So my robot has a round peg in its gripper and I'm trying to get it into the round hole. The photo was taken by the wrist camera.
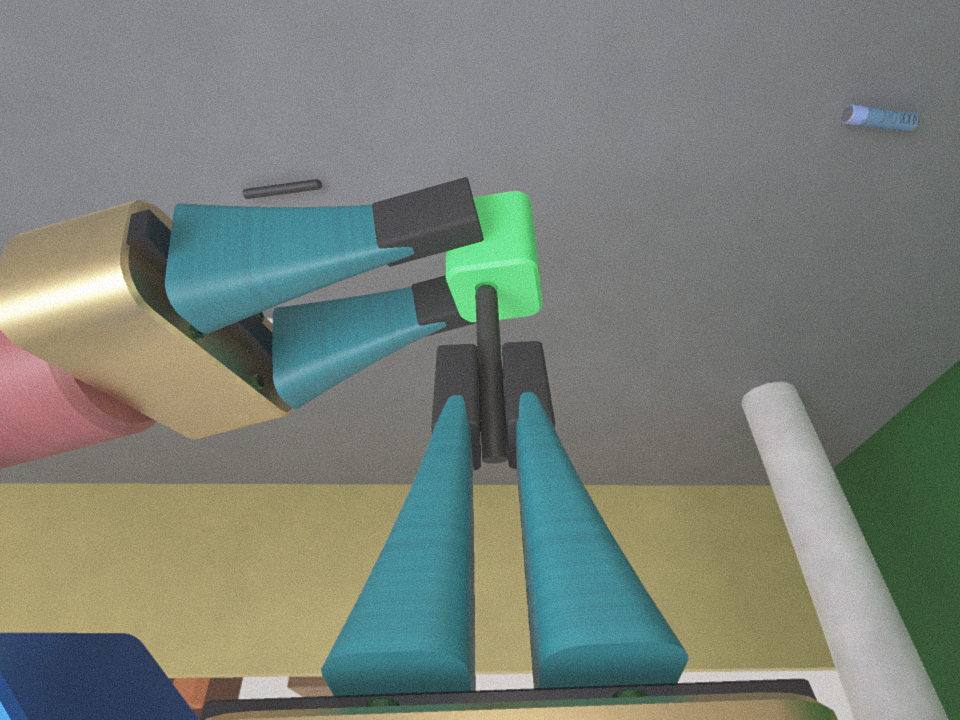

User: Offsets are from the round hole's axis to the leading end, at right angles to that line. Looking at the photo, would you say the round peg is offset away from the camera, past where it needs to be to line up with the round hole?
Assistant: No
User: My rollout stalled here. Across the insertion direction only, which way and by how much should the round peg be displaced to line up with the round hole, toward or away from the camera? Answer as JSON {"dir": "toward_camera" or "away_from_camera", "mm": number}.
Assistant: {"dir": "away_from_camera", "mm": 1.3}
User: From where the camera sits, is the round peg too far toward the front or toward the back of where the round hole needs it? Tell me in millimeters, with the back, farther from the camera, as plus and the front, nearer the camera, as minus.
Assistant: -1.3 mm
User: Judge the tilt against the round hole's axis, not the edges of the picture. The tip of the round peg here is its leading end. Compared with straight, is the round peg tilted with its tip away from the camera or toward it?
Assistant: It's tilted with its tip toward the camera.
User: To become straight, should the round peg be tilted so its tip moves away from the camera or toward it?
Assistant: It should be tilted so its tip moves away from the camera.
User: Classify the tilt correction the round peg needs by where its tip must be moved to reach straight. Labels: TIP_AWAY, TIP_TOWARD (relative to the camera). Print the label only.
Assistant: TIP_AWAY
